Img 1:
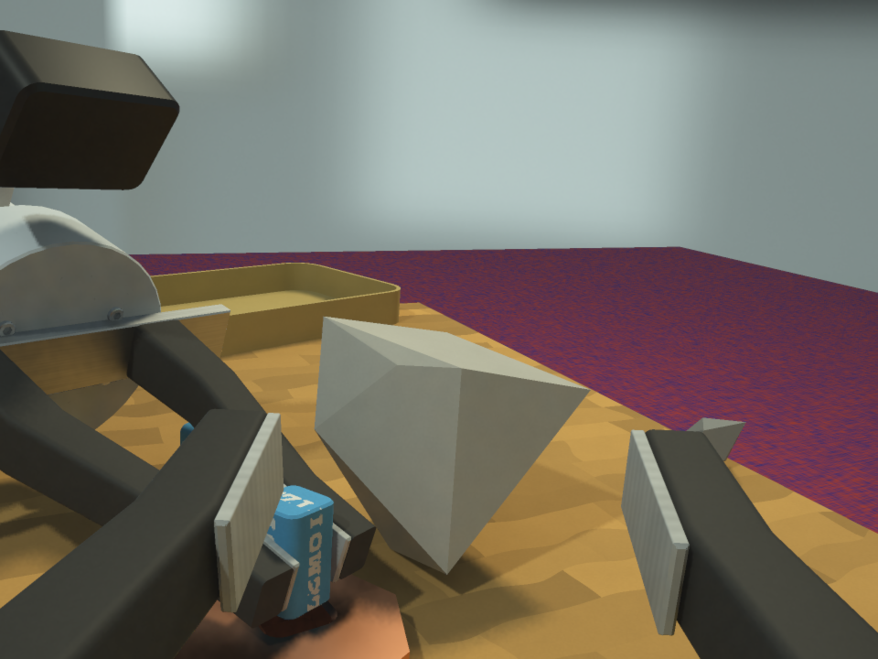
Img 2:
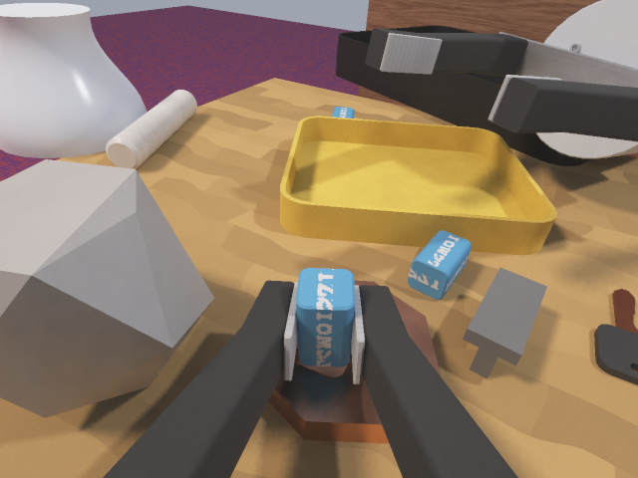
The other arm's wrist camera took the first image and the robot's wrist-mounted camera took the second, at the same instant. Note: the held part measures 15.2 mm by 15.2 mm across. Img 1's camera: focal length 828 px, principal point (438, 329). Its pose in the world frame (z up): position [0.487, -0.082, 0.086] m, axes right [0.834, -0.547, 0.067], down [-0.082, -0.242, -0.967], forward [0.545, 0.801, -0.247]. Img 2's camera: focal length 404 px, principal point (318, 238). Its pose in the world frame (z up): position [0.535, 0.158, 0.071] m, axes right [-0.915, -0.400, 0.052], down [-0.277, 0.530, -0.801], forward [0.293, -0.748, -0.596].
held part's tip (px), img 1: (289, 600)
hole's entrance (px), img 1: (291, 609)
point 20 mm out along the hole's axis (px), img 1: (293, 534)
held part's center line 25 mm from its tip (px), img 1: (292, 502)
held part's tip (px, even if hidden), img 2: (324, 345)
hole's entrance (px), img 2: (325, 347)
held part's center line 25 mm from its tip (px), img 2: (325, 288)
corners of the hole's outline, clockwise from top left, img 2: (312, 321), (358, 338), (340, 378), (290, 357)
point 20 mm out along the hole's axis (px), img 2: (329, 302)
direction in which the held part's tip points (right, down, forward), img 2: [0.00, 0.78, 0.63]
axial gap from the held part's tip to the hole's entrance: 2.0 mm
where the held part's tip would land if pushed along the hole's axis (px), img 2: (324, 350)
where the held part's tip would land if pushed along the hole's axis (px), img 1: (289, 607)
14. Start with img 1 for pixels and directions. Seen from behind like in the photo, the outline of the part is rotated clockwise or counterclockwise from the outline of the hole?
counterclockwise
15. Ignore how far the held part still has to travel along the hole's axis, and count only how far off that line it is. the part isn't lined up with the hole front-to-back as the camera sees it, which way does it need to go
forward, toward the camera
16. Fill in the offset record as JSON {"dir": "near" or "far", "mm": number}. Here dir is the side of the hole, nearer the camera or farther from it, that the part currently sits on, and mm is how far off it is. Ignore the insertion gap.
{"dir": "far", "mm": 0.9}
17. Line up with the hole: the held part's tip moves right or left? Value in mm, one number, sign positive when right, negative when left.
0.4
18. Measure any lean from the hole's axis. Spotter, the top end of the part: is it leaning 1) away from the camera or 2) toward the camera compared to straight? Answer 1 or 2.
1
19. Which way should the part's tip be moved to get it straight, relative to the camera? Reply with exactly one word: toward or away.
away
